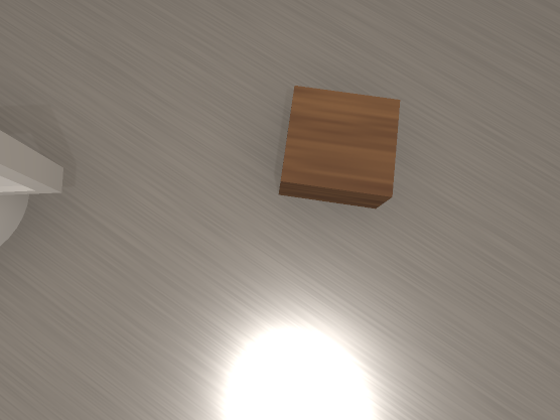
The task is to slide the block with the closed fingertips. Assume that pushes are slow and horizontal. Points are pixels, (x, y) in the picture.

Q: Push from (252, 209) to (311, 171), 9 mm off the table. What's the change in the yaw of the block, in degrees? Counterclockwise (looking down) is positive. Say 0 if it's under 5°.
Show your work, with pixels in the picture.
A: In the picture, it goes mostly right.
The center of mass is at (336, 149).
The push's line passes through the center of mass.
Pushing right, through the center of mass, slides it with almost no turn.
Answer: 0
